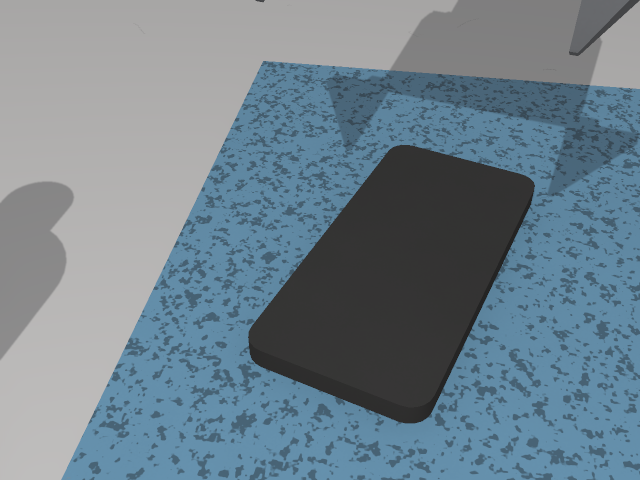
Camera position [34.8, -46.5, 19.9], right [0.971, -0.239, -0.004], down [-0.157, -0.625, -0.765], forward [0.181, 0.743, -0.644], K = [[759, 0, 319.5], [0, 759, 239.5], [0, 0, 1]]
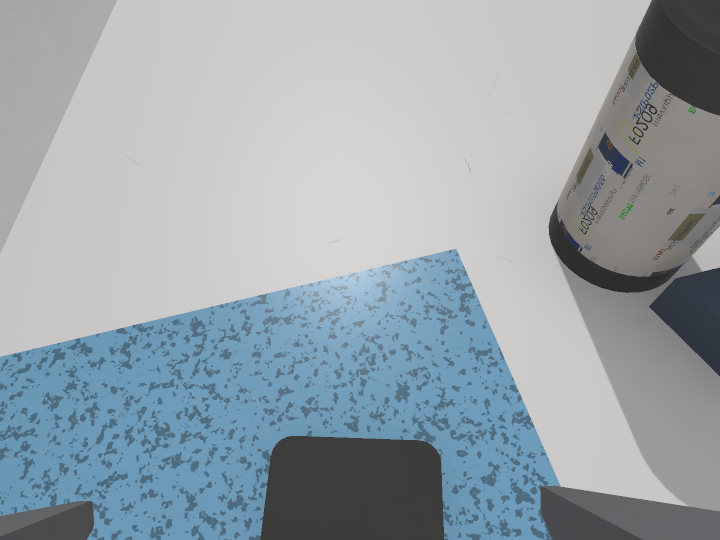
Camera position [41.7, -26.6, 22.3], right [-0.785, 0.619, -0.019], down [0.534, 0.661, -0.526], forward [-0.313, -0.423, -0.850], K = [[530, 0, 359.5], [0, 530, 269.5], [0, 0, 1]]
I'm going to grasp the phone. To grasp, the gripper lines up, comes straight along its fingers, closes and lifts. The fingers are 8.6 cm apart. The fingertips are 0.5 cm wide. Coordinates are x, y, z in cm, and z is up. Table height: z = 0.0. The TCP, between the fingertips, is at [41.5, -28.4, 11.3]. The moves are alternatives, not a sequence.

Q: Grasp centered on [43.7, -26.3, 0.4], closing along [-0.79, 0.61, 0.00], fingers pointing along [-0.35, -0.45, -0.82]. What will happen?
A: It's held firmly, and lifts cleanly.

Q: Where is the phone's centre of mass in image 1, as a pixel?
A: [406, 258]

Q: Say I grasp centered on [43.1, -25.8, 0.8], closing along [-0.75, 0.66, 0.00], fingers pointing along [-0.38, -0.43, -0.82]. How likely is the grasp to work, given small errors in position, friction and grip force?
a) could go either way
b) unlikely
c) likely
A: a
